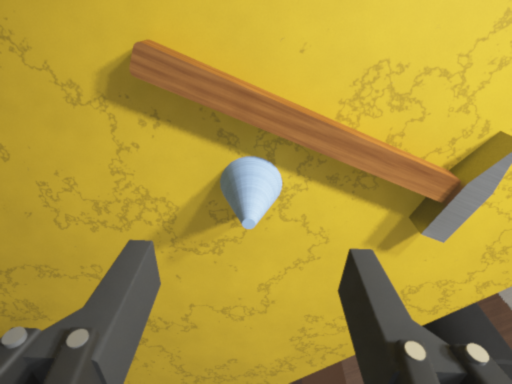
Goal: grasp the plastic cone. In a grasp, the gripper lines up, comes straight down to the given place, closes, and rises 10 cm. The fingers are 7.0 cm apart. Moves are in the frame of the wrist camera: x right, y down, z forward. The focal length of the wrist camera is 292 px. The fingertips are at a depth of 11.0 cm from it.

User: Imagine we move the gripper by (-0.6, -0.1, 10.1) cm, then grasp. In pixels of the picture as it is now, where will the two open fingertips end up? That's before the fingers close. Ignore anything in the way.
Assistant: (195, 228) and (292, 232)

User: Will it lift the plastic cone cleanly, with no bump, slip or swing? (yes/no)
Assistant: no

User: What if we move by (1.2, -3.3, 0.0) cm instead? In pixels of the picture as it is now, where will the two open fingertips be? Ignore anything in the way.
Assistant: (189, 175) and (374, 183)

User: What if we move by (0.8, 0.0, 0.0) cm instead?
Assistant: (178, 263) and (364, 271)
